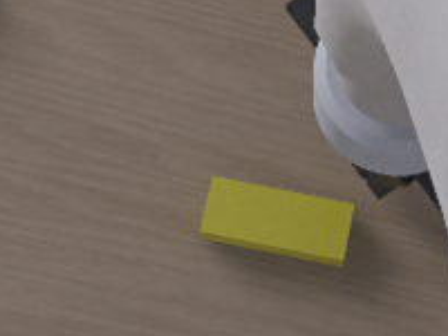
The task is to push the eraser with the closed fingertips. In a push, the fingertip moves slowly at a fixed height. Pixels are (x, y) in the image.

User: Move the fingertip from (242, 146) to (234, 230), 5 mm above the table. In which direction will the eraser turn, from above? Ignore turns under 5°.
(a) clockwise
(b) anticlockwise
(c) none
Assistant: b
